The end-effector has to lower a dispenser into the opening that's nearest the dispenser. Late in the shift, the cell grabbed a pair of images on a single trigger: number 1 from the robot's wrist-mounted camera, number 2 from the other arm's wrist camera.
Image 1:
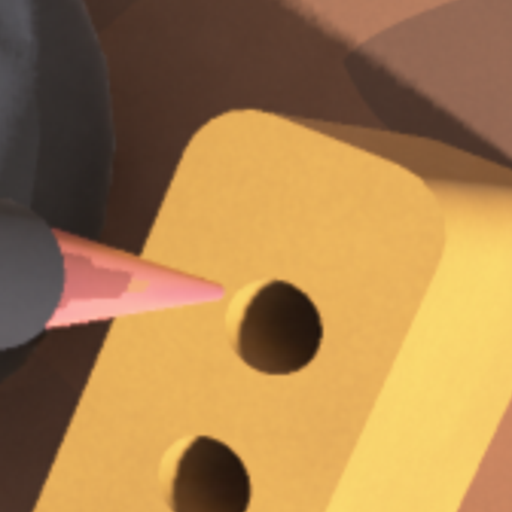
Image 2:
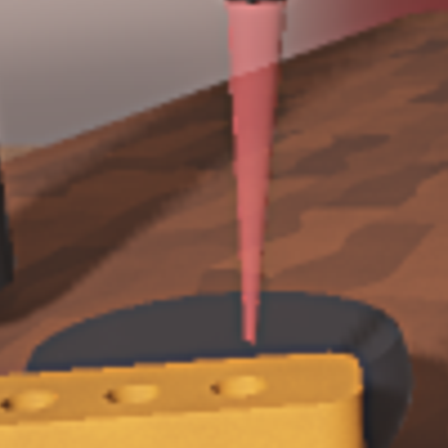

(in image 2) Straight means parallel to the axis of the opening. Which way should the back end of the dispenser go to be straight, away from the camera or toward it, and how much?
Away from the camera, 5 degrees.
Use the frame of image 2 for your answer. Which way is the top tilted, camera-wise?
Toward the camera.
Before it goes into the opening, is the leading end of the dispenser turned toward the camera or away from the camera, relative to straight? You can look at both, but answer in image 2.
away
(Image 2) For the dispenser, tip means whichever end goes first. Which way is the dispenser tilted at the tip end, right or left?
Left
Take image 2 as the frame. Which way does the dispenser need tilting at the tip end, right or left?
Right
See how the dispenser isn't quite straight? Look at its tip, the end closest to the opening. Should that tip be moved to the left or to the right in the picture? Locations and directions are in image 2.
Right
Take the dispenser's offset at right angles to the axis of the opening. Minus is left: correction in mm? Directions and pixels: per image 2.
-2 mm
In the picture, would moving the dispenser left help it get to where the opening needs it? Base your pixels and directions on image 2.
Yes
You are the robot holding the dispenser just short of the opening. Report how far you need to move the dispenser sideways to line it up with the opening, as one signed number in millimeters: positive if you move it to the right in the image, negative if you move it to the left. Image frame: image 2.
-2 mm
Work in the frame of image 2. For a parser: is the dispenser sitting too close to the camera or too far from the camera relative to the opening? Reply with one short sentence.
It is too far from the camera.
